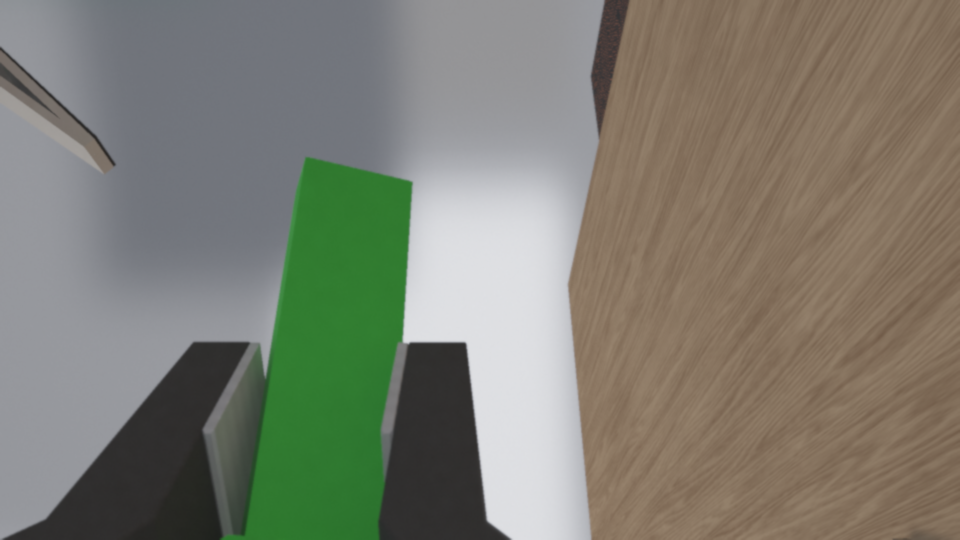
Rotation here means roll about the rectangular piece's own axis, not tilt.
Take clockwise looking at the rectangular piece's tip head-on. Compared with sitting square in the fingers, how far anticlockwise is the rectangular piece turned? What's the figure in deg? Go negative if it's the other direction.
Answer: 20.8

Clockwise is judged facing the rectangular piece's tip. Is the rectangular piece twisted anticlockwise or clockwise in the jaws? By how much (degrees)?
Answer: anticlockwise, 20.8 degrees

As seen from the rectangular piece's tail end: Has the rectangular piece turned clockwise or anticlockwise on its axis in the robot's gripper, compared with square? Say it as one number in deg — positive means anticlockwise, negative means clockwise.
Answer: -20.8

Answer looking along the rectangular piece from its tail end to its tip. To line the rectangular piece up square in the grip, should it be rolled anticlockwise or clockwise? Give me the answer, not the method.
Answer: anticlockwise
